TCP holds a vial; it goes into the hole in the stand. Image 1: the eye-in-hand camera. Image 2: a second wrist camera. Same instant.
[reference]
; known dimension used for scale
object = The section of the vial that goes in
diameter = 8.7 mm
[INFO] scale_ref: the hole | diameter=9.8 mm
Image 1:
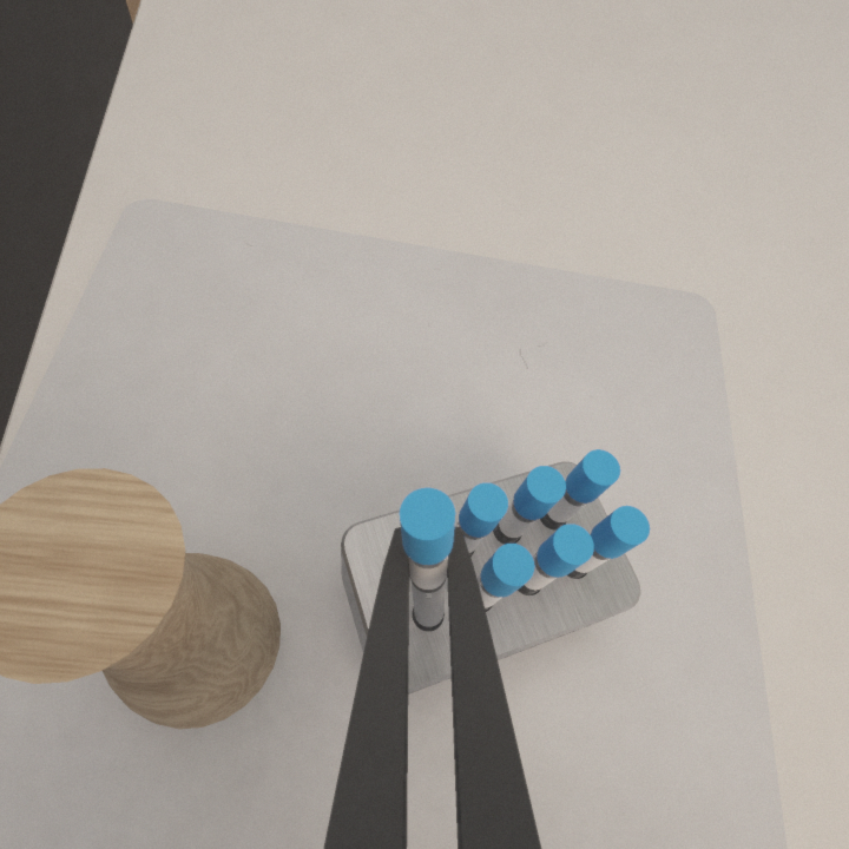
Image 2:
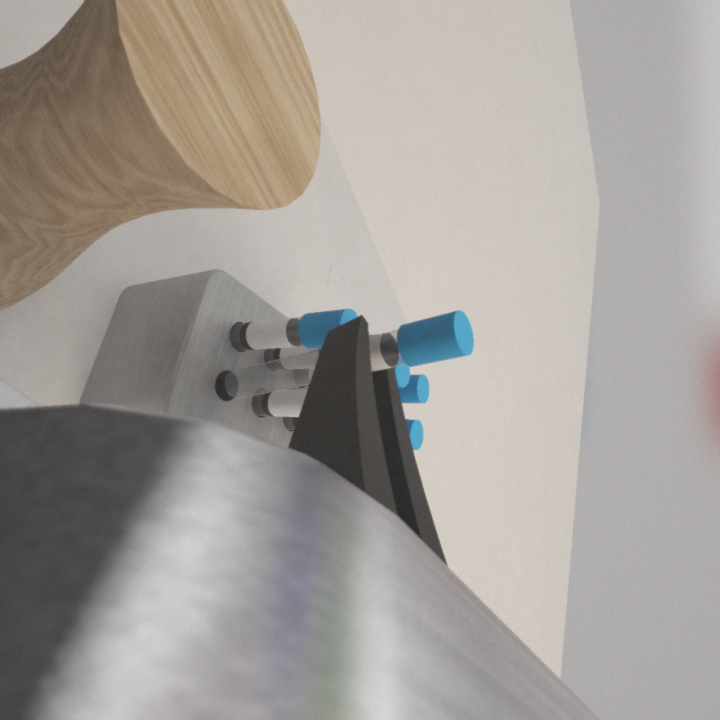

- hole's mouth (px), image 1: (428, 614)
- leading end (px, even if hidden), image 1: (428, 612)
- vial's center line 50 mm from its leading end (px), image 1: (428, 558)
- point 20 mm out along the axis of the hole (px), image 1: (437, 602)
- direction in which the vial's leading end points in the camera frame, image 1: [0.01, 0.51, 0.86]
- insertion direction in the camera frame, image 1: [-0.12, 0.44, 0.89]
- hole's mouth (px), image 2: (227, 385)
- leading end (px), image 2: (234, 384)
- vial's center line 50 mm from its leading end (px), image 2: (368, 354)
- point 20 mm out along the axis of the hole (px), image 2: (275, 384)
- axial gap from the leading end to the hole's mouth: 3.6 mm
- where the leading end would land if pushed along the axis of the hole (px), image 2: (226, 385)
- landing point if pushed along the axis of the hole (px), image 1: (427, 614)

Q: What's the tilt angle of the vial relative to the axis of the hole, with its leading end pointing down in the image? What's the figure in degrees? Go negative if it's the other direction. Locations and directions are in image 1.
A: 4

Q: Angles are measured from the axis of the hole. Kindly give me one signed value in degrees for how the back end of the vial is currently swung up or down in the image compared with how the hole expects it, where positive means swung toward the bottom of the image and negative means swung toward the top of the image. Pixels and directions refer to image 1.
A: -4°

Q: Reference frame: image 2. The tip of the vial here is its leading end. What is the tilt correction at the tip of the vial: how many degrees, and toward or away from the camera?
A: 3° toward the camera

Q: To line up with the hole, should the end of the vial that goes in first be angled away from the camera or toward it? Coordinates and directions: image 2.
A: toward

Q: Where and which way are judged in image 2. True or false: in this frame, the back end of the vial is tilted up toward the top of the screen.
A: True
